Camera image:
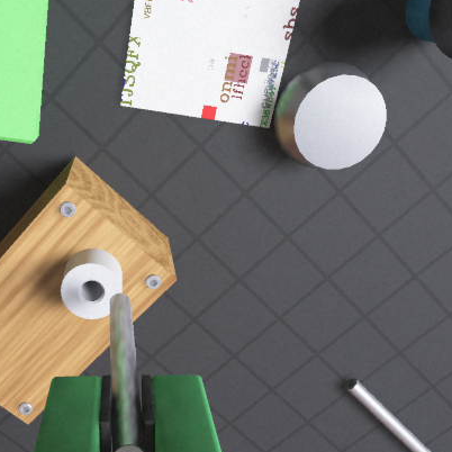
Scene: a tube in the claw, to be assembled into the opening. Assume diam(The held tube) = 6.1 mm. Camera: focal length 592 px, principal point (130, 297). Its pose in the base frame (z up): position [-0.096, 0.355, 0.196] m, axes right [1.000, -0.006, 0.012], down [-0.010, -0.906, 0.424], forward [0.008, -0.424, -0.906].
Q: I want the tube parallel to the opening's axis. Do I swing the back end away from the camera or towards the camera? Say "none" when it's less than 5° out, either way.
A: none
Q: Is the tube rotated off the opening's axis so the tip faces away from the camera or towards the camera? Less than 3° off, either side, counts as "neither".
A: neither
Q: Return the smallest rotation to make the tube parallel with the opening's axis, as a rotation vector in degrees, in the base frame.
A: [0, -2, 0]
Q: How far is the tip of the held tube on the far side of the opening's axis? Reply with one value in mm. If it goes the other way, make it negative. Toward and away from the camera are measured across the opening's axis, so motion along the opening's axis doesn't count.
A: -3
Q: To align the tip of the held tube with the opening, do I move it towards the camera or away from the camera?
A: Away
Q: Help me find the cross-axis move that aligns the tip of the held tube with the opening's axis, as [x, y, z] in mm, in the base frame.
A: [-8.8, -1.9, 0.0]
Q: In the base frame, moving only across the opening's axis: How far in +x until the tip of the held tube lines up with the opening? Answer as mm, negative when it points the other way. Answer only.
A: -9
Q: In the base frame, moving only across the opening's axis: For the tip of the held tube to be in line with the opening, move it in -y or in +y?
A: -y
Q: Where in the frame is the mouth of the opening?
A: (91, 291)
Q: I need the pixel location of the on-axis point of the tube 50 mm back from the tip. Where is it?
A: (125, 404)
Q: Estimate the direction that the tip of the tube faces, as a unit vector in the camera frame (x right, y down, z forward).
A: [-0.04, -0.42, 0.91]
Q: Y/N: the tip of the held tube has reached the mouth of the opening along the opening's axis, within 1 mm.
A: No
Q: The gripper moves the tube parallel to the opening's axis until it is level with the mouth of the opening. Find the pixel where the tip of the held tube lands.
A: (120, 286)
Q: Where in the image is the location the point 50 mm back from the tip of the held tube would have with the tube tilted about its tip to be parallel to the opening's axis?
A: (119, 405)
